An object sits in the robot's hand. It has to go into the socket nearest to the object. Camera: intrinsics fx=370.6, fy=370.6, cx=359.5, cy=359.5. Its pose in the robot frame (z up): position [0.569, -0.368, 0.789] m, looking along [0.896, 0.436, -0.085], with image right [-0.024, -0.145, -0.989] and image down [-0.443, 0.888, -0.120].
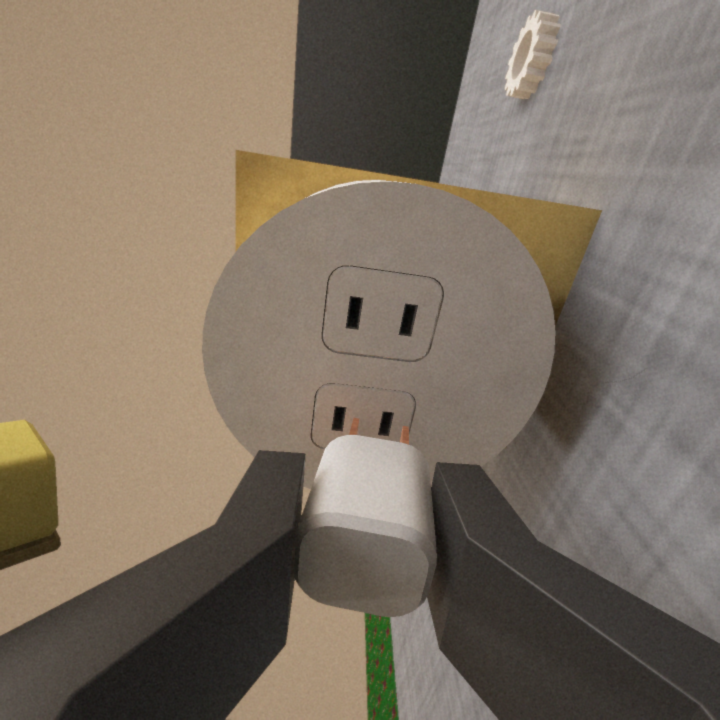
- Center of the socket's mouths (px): (362, 421)
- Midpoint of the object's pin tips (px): (379, 431)
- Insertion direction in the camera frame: [-0.02, -0.44, 0.90]
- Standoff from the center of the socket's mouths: 3.7 mm
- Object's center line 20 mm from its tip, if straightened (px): (386, 490)
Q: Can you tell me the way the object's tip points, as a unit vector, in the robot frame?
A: [0.99, 0.07, -0.15]
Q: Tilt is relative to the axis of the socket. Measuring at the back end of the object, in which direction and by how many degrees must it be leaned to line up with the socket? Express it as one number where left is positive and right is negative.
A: -8°
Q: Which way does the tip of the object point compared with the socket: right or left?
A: Right
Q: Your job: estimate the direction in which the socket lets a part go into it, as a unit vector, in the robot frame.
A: [1.00, 0.00, 0.00]
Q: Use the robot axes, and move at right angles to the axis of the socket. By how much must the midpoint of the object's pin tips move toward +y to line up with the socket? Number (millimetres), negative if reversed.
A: -0.1
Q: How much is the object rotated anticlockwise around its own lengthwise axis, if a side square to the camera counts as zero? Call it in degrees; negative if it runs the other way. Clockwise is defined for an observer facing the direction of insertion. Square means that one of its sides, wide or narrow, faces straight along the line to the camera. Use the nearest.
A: -1
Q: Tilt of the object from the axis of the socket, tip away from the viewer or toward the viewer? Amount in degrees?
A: 6 degrees away
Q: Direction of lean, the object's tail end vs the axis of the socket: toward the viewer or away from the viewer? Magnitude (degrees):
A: 6 degrees toward
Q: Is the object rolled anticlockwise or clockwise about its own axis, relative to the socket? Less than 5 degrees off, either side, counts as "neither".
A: neither
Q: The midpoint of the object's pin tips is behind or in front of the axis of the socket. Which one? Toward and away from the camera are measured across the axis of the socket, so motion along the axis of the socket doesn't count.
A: Behind
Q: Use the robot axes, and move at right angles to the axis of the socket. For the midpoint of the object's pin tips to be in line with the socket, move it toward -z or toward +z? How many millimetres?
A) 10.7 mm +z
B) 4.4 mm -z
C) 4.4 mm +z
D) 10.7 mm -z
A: C
